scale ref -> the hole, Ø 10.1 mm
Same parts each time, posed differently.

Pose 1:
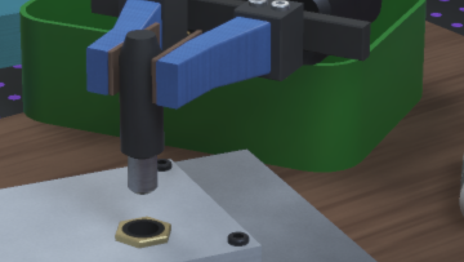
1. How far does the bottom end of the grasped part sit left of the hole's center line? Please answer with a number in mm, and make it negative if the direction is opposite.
0
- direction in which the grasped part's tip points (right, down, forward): [-0.01, 0.94, 0.35]

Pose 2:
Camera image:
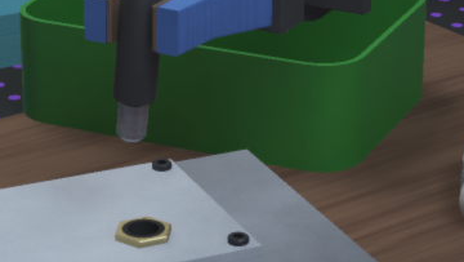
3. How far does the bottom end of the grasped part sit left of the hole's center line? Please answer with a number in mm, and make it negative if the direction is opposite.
3
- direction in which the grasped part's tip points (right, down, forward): [-0.10, 0.91, 0.39]

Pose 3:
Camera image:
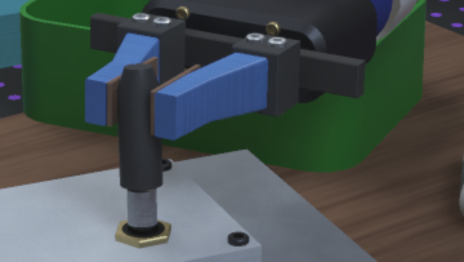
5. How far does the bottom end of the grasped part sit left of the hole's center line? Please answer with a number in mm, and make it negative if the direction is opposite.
0
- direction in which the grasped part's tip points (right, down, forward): [0.01, 0.98, 0.22]

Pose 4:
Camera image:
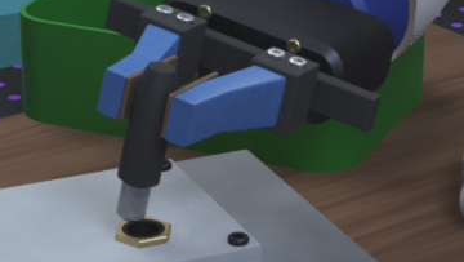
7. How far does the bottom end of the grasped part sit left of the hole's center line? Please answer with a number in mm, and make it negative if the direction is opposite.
4
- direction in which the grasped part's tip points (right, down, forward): [-0.21, 0.91, 0.35]

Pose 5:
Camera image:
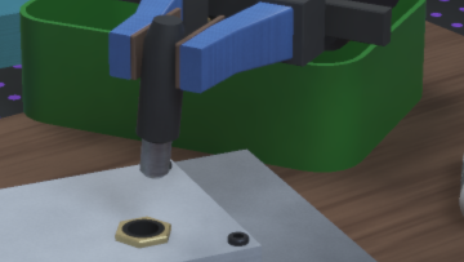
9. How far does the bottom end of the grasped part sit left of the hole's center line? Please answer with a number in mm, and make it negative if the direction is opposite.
-4
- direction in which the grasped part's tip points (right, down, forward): [-0.10, 0.93, 0.36]

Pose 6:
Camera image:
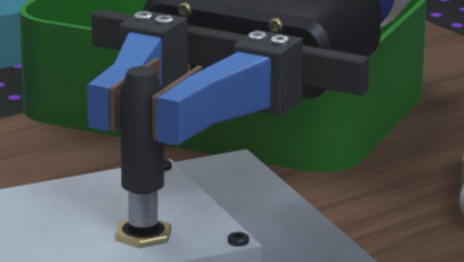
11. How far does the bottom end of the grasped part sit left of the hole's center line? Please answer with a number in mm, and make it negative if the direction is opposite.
0
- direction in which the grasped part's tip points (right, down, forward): [-0.01, 0.94, 0.35]
